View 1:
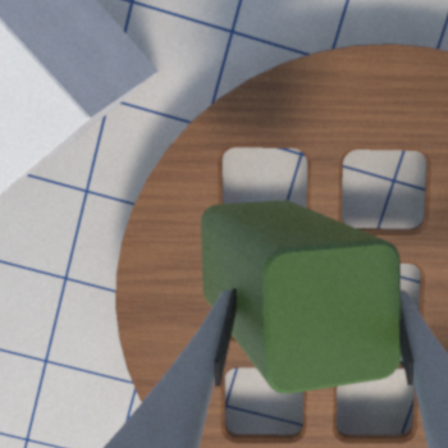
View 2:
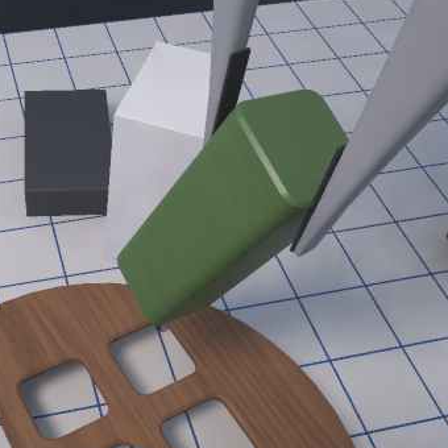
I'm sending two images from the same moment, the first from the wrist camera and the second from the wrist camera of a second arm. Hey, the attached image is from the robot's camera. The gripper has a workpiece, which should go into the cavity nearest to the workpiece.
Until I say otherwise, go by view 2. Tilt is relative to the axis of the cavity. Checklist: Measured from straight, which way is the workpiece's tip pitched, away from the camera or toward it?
The tip is pitched 6° away from the camera.
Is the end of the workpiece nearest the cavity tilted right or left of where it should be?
left
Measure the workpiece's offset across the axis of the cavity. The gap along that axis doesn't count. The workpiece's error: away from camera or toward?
Toward the camera.
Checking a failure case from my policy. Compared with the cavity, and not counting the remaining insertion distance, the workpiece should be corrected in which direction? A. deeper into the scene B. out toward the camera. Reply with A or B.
A
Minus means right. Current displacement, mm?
2.3 mm
